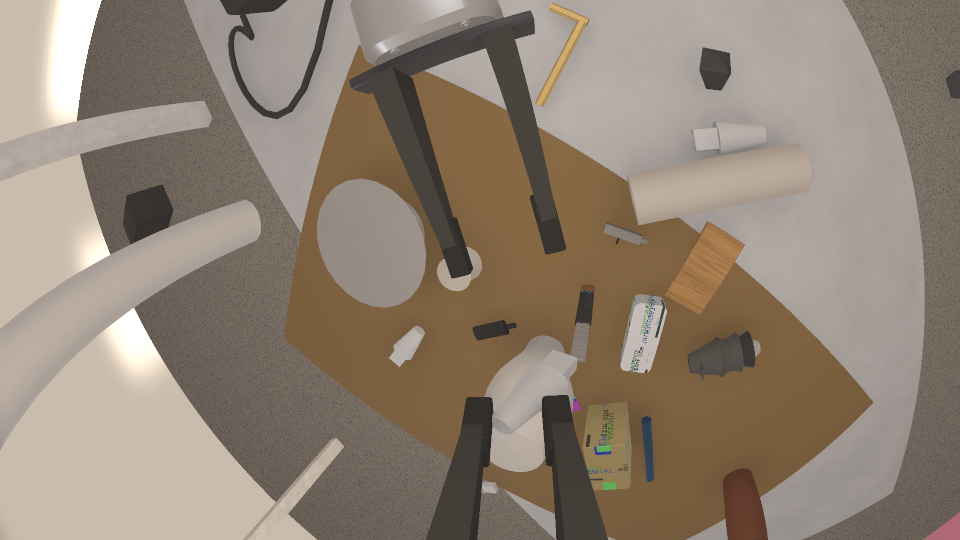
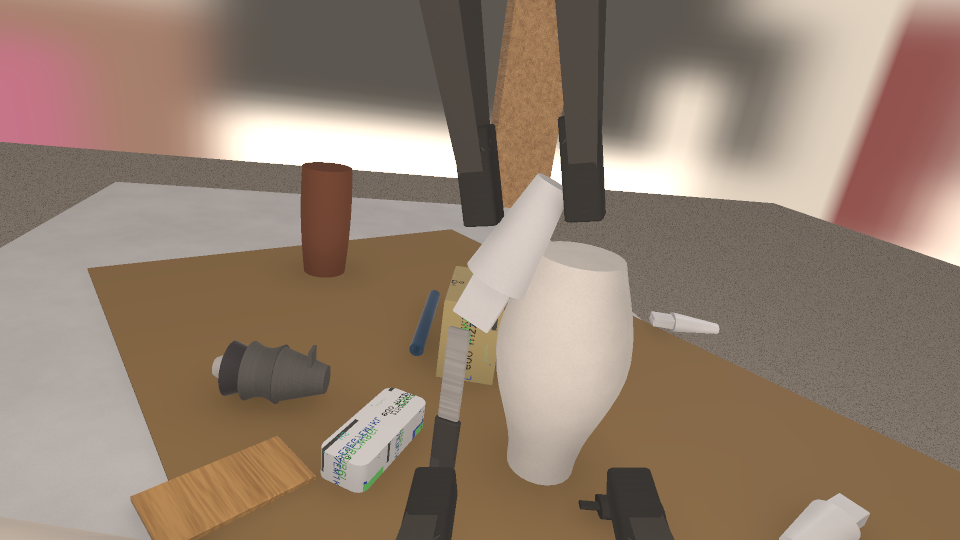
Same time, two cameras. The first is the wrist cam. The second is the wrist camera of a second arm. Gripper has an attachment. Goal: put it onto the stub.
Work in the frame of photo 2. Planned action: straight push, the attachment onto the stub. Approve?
Not yet. Tilt the attachment's rear end 20° to the left and 5° further from the camera, pivoting on its leading end. Move the attachment 3.9 mm to the left and 7.0 mm further from the camera. Then guide it straight on.
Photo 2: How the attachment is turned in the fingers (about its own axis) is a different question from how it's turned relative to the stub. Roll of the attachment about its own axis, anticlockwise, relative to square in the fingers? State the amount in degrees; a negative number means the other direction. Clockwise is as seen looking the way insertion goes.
1
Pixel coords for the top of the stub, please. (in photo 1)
x=577, y=360
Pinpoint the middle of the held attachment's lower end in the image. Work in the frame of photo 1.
x=564, y=359
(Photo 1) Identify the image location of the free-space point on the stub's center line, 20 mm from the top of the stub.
x=572, y=385
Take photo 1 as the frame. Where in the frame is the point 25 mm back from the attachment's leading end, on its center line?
x=537, y=388
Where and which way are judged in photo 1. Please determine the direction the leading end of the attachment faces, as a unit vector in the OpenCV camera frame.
[0.64, -0.33, 0.70]
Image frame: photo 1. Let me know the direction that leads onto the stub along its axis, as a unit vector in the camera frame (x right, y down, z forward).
[0.32, -0.36, 0.87]
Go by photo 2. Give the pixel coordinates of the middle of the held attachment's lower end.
x=472, y=318
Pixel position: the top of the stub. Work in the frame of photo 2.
x=459, y=328
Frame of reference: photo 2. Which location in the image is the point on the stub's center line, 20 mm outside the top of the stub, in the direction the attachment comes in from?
x=466, y=274
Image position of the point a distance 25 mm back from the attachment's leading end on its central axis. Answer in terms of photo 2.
x=509, y=257
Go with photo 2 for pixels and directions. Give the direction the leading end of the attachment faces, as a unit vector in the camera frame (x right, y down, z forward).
[-0.45, 0.79, 0.40]
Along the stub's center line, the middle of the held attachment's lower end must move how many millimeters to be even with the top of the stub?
7.8 mm
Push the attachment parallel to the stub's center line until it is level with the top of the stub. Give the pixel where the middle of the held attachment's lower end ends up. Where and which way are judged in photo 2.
x=469, y=339
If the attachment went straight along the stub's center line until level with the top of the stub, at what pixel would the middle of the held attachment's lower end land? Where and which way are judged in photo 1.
x=566, y=350
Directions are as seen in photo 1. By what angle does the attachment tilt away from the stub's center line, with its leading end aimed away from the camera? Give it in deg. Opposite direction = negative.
-3
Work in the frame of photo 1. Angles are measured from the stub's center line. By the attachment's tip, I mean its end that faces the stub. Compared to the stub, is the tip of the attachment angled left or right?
Right.
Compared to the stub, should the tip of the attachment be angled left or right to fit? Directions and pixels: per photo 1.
Left.
